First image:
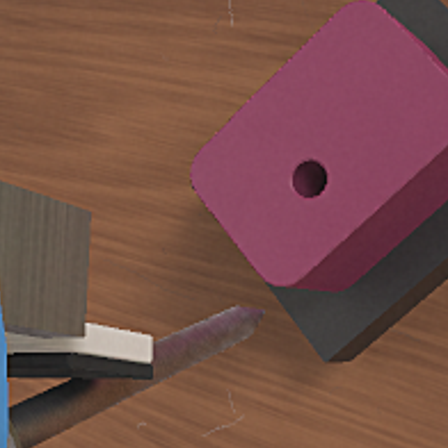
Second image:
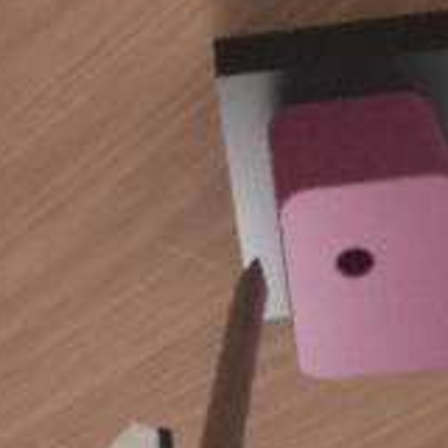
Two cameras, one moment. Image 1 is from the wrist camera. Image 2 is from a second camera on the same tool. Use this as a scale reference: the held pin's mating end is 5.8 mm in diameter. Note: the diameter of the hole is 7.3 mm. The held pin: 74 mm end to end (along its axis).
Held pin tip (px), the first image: (262, 311)
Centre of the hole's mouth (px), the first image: (308, 179)
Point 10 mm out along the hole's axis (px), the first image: (286, 171)
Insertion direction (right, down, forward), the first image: [0.57, -0.09, 0.82]
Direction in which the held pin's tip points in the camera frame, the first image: [0.57, -0.32, 0.76]
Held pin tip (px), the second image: (257, 258)
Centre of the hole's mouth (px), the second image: (355, 263)
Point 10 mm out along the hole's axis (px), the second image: (363, 301)
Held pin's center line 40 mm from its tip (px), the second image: (225, 427)
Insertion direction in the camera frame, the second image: [0.02, -0.52, 0.85]
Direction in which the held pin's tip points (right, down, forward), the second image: [0.21, -0.39, 0.90]
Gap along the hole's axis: 15.0 mm
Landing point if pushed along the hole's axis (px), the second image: (251, 202)
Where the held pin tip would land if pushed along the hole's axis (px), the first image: (297, 313)

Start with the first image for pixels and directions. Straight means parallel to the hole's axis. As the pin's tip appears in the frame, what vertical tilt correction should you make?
Tip tilted down

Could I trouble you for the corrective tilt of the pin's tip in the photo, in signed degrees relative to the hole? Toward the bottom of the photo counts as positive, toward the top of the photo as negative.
+13°

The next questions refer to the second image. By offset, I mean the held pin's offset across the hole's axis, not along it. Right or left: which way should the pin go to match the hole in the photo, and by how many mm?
Right, 17.5 mm
